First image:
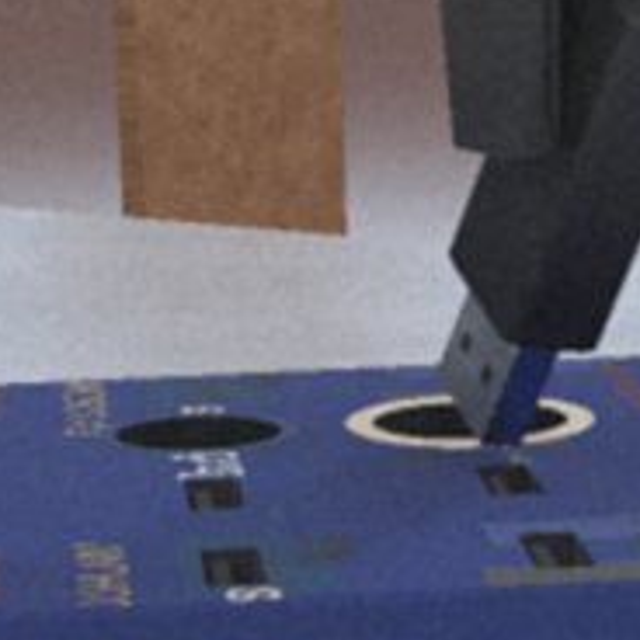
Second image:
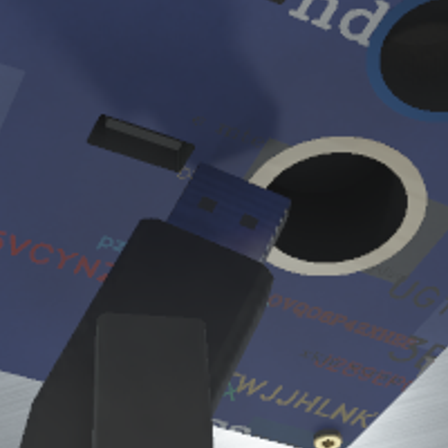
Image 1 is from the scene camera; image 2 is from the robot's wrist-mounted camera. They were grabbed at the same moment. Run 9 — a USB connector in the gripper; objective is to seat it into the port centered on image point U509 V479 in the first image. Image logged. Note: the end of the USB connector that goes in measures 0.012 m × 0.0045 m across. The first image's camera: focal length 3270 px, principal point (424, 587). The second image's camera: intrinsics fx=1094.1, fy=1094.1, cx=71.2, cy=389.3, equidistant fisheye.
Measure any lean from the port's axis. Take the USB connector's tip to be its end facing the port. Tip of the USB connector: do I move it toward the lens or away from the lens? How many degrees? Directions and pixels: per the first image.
Toward the lens, 18°

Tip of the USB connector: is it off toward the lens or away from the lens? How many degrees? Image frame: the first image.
Away from the lens, 18°

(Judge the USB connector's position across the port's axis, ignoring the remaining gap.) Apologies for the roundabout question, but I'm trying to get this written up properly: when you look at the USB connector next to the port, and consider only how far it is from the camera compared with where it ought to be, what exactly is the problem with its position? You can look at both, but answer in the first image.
It's too far from the camera

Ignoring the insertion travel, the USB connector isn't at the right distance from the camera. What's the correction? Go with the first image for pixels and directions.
Bring it closer to the camera.

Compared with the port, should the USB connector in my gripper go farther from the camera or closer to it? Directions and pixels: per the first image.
It should go closer to the camera.

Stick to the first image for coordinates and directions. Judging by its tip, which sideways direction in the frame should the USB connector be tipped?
Right

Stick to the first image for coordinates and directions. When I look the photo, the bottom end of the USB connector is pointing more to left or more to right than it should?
left

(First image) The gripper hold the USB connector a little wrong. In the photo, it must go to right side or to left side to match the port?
Right side

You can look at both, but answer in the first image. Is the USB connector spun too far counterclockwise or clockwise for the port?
Counterclockwise
